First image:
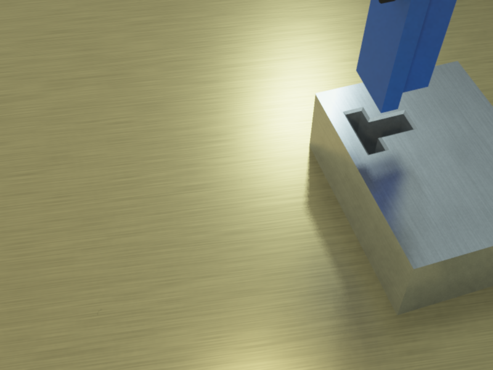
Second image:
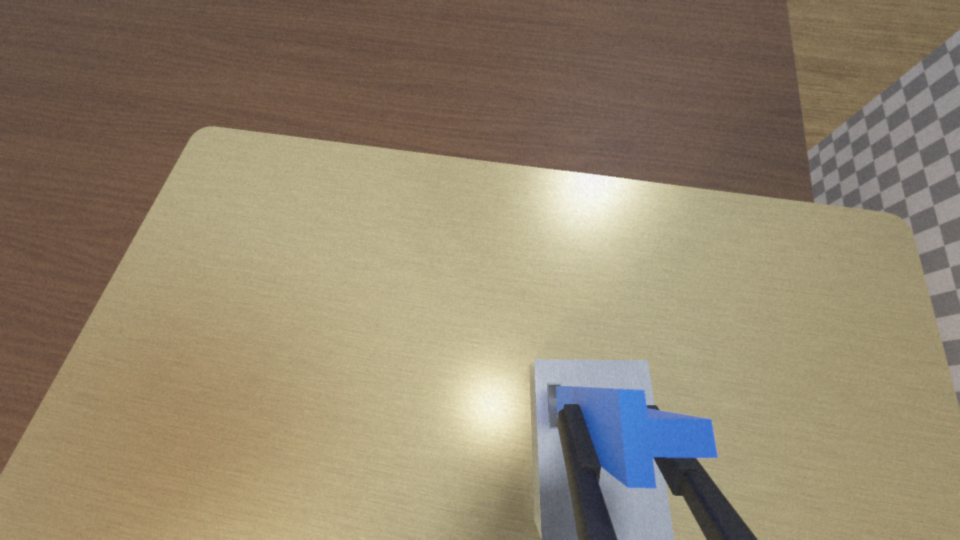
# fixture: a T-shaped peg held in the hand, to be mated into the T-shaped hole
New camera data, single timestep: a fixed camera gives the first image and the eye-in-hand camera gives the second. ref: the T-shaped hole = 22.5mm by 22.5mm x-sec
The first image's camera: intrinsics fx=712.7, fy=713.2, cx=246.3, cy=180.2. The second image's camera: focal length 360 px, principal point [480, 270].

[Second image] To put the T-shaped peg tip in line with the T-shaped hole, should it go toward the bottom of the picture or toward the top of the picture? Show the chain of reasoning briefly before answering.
Leading end at [579, 409], T-shaped hole at [569, 405]
Gap along the axis ≈ 23.8 mm
Pushed straight in, it lands at [569, 409]
Its miss has a component of 3.5 px toward the bottom of the picture
Scale that way ≈ 1.91 px/mm
Offset = 3.5 / 1.91 = 1.8 mm
Answer: up

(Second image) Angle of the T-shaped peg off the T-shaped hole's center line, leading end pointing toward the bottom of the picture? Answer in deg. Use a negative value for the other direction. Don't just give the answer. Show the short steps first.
Leading end at [579, 409]
50 mm back along its center line: [610, 419]
If it were straight, that would be at [610, 410]
The difference has a component of 8.4 px toward the bottom of the picture
At about 2.94 px/mm, that's 8.4 / 2.94 = 2.9 mm
Its back end leans asin(2.9 / 50) = 3° that way, so its leading end points toward the top of the picture
Answer: -3
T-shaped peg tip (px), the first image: [395, 84]
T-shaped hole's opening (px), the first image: [383, 125]
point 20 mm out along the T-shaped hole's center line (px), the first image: [391, 89]
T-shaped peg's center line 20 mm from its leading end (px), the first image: [406, 44]
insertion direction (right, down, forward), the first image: [-0.01, 0.63, 0.78]
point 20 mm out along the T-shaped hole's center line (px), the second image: [577, 405]
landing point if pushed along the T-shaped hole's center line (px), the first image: [385, 129]

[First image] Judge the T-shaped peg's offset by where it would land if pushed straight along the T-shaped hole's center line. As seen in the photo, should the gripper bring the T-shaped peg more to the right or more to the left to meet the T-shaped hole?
It should bring it more to the left.

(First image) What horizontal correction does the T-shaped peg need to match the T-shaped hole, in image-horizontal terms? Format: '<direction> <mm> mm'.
left 1.0 mm
